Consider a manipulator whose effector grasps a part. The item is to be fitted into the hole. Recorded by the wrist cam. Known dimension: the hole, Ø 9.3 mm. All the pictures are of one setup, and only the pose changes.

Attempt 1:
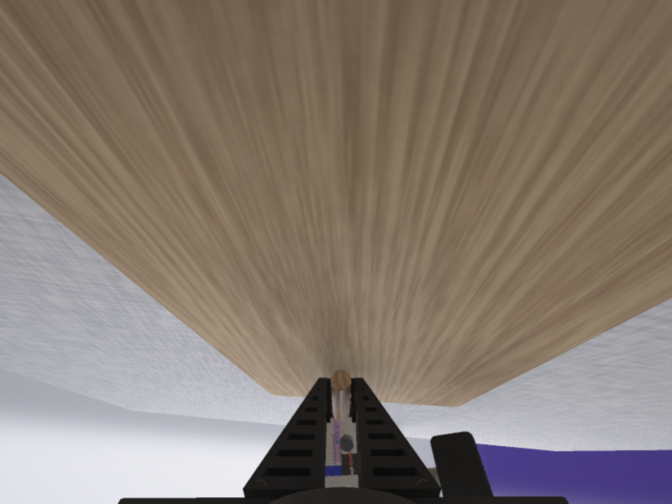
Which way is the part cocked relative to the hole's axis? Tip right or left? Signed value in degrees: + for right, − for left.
0
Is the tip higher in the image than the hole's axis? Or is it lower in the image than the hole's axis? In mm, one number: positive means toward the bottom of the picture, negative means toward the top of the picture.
-4.3
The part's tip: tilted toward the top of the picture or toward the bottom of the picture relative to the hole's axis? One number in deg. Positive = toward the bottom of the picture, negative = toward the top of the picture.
0
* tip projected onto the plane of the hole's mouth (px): (341, 435)
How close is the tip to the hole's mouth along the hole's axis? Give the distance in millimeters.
Unclear when looking along the axis: probably 35 to 57 mm. A look from the side would help.

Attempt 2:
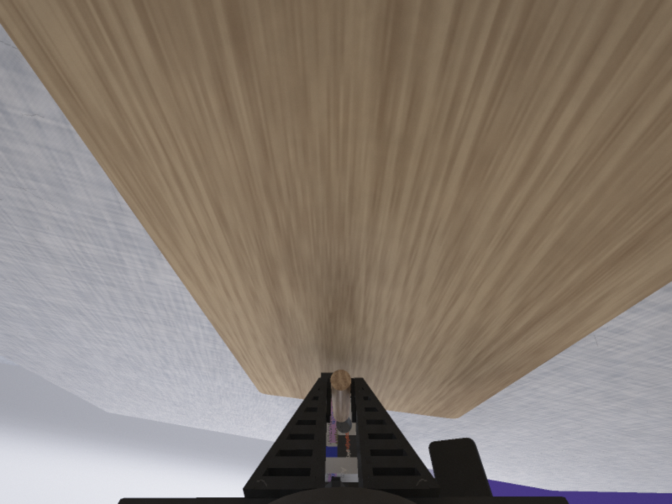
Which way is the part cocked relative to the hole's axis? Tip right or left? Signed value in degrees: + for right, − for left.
3
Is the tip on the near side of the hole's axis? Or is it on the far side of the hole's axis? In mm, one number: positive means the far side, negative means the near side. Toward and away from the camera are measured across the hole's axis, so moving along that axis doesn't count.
-2.2
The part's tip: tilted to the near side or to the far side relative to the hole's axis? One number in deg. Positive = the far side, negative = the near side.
5
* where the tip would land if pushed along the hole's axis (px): (339, 427)
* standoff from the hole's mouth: 20.4 mm
